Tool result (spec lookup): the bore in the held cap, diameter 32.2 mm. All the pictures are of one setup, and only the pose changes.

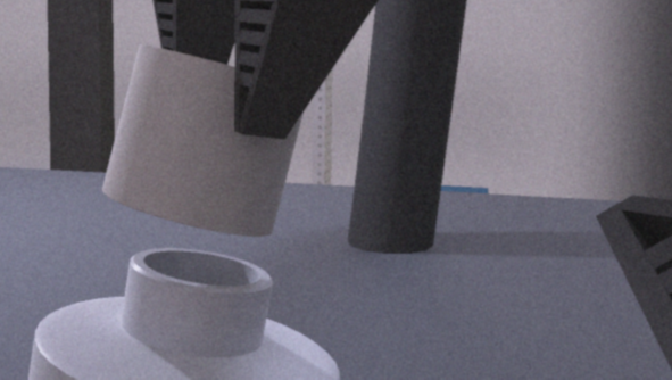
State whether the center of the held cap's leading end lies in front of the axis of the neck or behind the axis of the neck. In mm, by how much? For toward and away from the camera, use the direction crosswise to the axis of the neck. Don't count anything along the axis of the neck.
2.3 mm in front
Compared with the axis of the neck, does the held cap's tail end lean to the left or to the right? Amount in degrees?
5.6 degrees right
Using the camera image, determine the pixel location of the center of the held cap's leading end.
(187, 211)
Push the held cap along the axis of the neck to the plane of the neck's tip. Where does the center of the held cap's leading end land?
(178, 266)
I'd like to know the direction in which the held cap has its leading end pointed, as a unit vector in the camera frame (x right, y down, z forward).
[-0.25, 0.97, 0.01]
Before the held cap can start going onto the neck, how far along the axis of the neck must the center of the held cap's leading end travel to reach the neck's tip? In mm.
11.8 mm

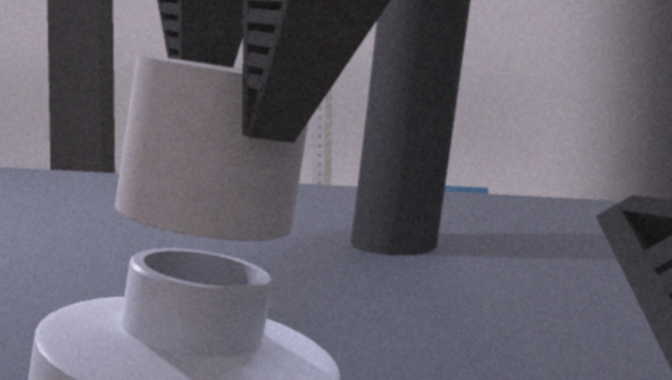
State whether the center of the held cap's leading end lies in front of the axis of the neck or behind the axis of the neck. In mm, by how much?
5.3 mm in front
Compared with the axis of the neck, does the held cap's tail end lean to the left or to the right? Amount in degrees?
0.4 degrees left
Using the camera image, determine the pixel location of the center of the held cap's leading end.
(203, 218)
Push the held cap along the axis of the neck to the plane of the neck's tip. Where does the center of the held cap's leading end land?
(194, 273)
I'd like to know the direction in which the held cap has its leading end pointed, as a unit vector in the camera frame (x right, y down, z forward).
[-0.15, 0.99, 0.06]
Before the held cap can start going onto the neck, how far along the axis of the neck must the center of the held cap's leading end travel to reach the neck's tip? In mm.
11.4 mm
